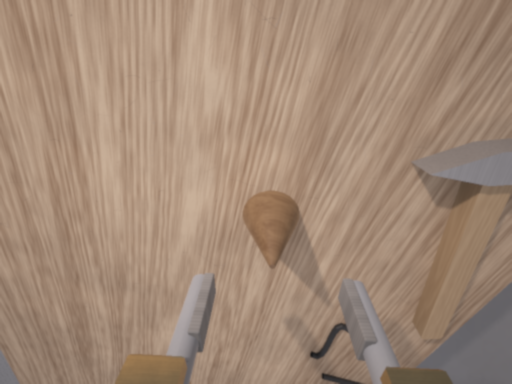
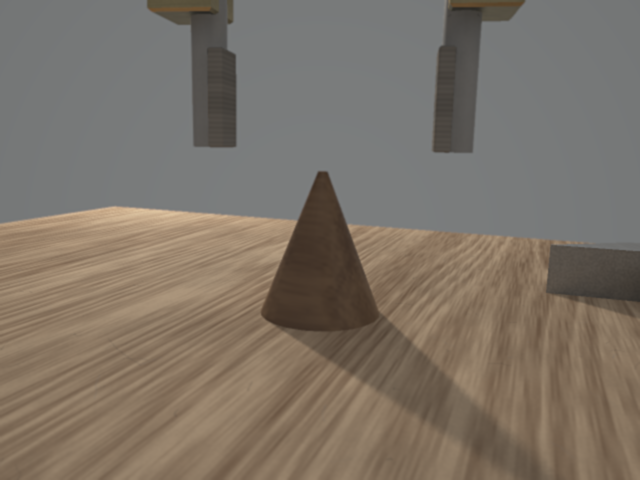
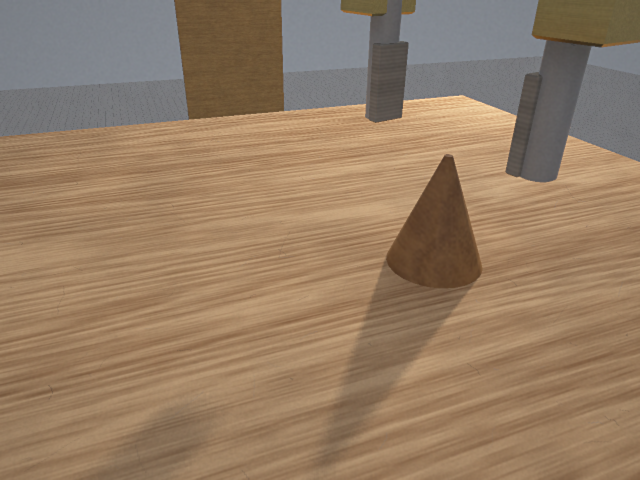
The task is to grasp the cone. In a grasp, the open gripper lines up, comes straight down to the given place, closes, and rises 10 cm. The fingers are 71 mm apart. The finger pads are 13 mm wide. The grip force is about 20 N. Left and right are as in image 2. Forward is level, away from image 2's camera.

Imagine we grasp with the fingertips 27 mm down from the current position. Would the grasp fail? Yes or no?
No
